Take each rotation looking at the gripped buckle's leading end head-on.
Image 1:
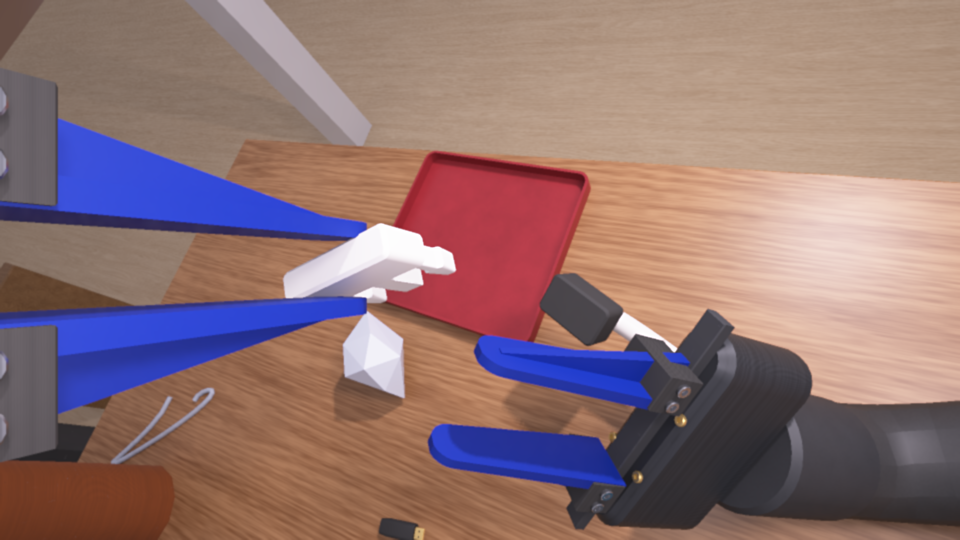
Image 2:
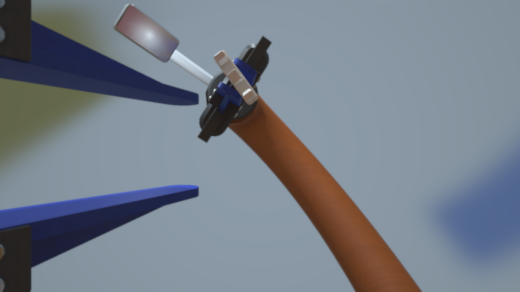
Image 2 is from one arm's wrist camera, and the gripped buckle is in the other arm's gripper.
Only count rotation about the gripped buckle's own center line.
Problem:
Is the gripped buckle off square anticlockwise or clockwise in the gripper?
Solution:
Clockwise

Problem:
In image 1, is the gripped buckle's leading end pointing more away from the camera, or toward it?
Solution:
Away

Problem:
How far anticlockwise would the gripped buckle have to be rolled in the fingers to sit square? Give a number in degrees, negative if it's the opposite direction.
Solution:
20
